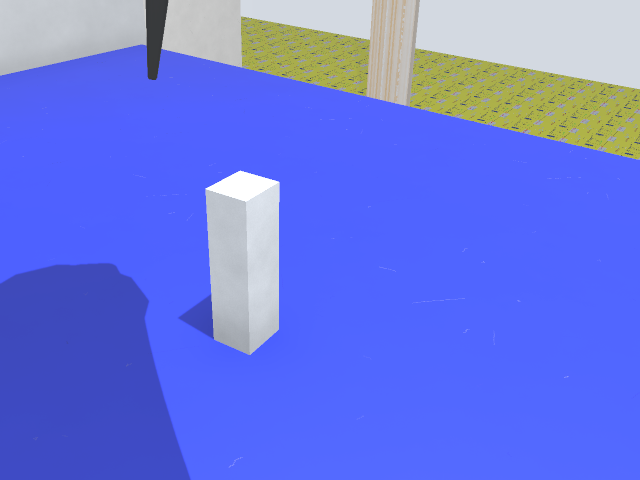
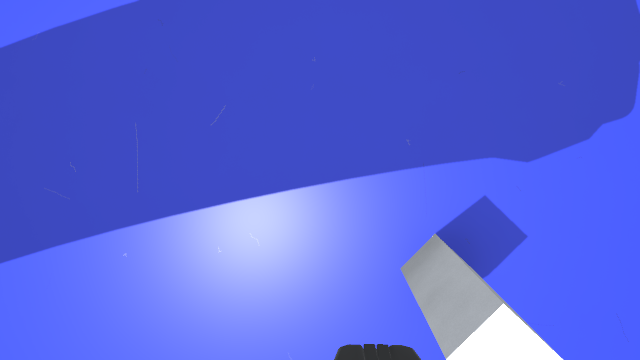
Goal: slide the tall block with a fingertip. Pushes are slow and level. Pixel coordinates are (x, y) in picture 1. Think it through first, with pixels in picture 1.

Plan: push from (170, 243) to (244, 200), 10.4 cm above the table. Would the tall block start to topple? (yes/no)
Center of mass: (245, 264)
The push is 10.4 cm up, and the edge of the base is 1.7 cm past the center of mass.
Tipping takes table friction over about 0.2, and most tables have more.
Answer: yes
